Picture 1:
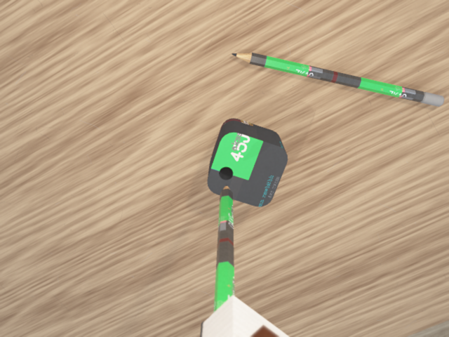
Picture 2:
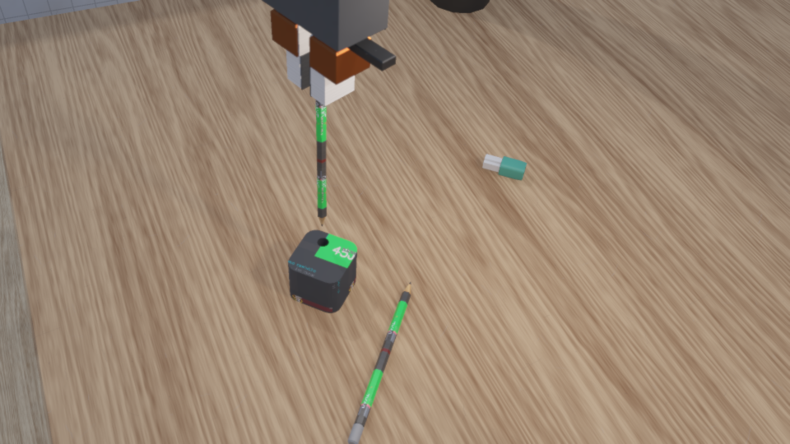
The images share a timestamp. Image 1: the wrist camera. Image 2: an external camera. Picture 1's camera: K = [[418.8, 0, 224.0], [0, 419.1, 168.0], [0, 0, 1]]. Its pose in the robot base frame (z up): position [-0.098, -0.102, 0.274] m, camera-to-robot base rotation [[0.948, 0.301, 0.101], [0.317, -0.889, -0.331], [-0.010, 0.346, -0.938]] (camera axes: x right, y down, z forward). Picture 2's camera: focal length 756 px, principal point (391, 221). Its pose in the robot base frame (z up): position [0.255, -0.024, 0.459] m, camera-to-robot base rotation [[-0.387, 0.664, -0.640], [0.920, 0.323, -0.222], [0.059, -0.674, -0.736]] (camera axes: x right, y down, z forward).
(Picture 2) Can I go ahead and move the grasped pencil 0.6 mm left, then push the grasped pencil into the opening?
Not yet. That move goes the wrong way. Shift the grasped pencil 0.6 mm right. Then slide it straight in.
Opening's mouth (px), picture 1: (226, 173)
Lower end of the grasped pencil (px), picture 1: (226, 185)
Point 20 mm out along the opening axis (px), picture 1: (225, 186)
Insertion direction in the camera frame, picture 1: [0.01, -0.35, 0.94]
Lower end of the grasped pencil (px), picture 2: (322, 226)
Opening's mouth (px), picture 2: (323, 242)
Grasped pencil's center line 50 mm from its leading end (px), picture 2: (321, 176)
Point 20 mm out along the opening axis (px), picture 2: (322, 224)
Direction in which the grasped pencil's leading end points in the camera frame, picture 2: [-0.06, 0.68, 0.74]
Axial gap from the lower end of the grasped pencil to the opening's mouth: 17.9 mm
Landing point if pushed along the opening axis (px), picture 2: (322, 242)
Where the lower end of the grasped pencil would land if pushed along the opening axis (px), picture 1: (226, 174)
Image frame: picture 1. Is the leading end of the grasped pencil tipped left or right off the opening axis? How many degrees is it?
0 degrees
